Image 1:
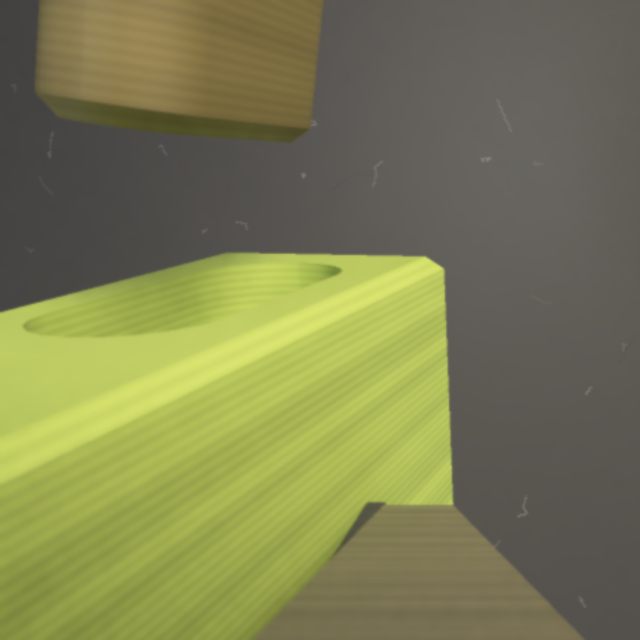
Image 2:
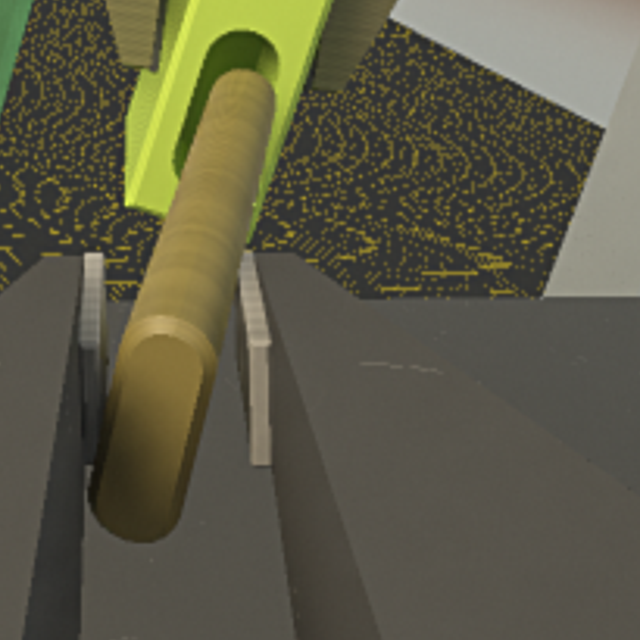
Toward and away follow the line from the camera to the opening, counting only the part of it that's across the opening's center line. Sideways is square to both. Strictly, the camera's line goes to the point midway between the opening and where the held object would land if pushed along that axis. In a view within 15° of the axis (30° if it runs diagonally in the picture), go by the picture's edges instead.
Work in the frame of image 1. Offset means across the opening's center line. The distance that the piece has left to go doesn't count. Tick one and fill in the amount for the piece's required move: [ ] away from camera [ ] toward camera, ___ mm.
Toward camera, 1.6 mm
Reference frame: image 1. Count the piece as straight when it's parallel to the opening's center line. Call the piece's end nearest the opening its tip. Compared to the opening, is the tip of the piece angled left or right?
Left.
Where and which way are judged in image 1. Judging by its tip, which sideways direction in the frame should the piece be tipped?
Right
